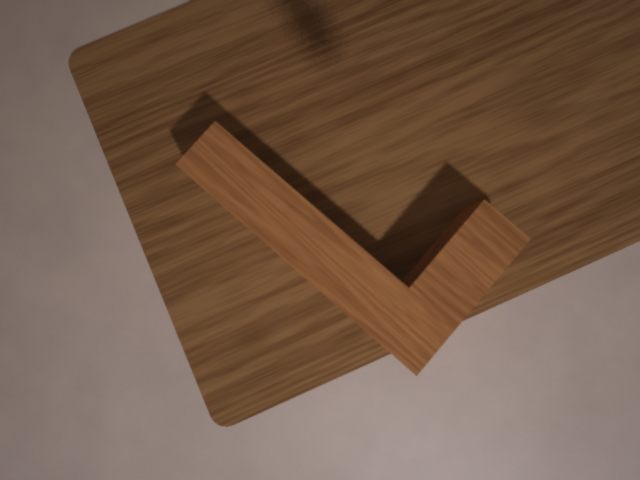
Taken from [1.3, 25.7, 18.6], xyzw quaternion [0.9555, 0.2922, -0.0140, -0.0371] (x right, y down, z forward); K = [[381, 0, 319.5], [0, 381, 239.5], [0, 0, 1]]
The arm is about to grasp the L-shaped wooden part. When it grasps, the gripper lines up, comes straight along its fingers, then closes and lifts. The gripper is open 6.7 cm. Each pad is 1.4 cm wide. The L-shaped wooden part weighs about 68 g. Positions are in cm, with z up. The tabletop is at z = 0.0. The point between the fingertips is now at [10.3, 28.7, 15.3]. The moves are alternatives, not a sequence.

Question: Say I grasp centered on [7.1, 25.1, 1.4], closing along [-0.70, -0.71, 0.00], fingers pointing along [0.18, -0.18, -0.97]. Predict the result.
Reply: A finger catches its edge, and pushes it aside.

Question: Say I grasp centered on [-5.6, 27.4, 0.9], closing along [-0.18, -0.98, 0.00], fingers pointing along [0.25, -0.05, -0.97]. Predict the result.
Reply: It's held firmly, and lifts cleanly.

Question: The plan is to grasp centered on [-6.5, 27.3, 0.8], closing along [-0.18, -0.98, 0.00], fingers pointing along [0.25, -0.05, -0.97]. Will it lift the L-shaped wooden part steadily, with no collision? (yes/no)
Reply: yes

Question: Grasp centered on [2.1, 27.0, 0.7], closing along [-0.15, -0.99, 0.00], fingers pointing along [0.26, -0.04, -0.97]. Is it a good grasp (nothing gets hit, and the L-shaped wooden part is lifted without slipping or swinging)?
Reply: Yes

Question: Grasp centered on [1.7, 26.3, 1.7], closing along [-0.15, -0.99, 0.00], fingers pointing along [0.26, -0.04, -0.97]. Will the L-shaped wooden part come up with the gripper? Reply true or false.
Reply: true

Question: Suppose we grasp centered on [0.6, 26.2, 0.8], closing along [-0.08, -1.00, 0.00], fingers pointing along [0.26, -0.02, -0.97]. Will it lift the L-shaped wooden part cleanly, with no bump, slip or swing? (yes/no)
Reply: yes

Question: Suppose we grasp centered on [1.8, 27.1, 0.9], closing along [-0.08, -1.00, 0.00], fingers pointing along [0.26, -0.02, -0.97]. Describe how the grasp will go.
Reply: It's held firmly, and lifts cleanly.
